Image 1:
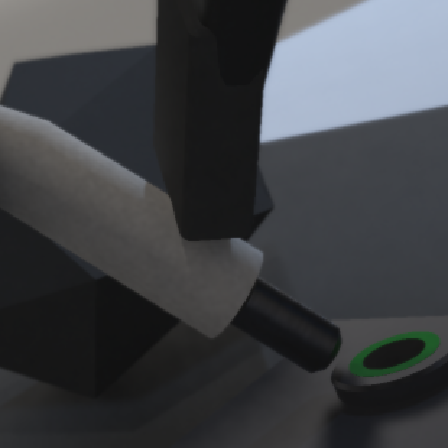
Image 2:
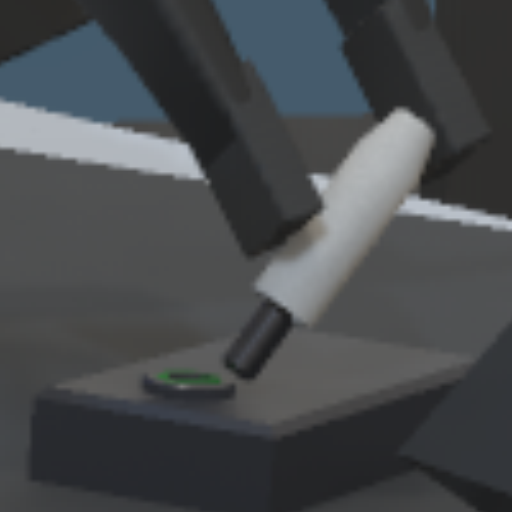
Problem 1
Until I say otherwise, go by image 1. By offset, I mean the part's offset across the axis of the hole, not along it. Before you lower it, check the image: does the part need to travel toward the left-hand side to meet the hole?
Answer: No

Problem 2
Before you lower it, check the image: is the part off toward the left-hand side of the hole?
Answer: Yes

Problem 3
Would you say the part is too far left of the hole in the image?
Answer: Yes

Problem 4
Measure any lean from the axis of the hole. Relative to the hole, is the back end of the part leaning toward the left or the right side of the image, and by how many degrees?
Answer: Toward the left side, 34 degrees

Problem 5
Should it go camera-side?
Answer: Yes.
